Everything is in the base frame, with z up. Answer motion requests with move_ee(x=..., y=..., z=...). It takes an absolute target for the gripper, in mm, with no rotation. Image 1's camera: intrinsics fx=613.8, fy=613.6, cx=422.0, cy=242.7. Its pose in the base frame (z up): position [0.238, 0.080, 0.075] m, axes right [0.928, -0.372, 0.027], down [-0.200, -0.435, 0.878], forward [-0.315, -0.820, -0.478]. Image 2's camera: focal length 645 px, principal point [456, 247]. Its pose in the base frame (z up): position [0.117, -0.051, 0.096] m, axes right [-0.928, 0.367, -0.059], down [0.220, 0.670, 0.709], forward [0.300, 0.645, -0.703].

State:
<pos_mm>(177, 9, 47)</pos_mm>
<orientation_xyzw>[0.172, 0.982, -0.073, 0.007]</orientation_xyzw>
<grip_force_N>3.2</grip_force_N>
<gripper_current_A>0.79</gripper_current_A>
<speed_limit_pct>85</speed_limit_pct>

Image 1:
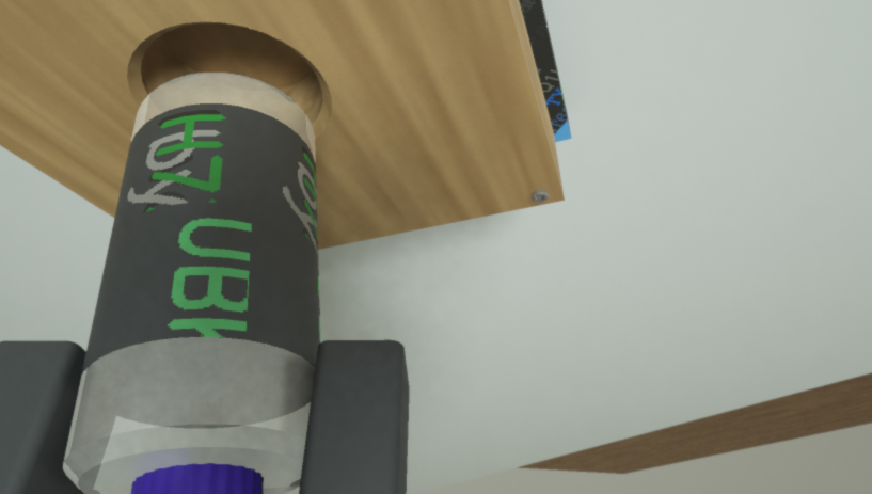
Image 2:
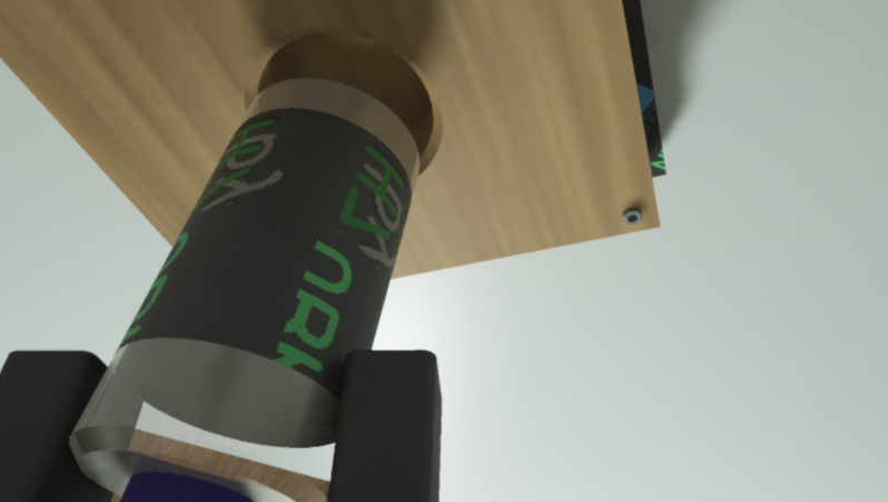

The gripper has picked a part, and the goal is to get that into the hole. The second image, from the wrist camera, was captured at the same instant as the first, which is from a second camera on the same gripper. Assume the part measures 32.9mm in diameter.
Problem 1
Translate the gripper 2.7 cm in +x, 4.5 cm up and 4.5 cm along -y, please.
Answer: move_ee(x=204, y=-36, z=92)

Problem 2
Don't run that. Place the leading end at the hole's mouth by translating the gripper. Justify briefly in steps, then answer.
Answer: Now at (177, 9, 47)
Move by (0, 0, -8)
x: 177 + 0 = 177
y: 9 + 0 = 9
z: 47 - 8 = 39
Final answer: move_ee(x=177, y=9, z=39)
